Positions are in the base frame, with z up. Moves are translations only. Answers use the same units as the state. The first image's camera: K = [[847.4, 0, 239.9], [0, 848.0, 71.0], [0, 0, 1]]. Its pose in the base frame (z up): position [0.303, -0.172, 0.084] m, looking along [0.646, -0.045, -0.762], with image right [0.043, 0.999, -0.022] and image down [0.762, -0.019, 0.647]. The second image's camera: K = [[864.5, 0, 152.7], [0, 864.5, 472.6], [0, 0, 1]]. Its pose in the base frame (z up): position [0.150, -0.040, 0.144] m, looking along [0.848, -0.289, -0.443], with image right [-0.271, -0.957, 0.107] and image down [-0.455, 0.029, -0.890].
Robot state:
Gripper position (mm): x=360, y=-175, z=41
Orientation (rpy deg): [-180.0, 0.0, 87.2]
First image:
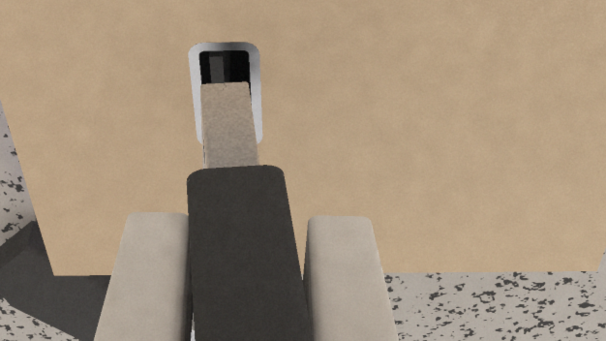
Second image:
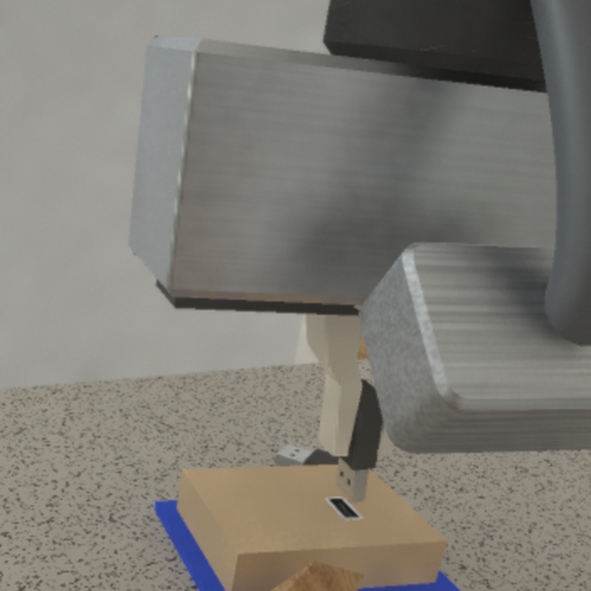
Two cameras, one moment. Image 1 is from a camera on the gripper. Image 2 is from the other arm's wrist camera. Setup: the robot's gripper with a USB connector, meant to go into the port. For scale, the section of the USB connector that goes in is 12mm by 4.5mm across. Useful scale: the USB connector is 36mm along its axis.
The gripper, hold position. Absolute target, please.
x=360, y=-175, z=41
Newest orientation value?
[-180.0, 0.0, 87.2]
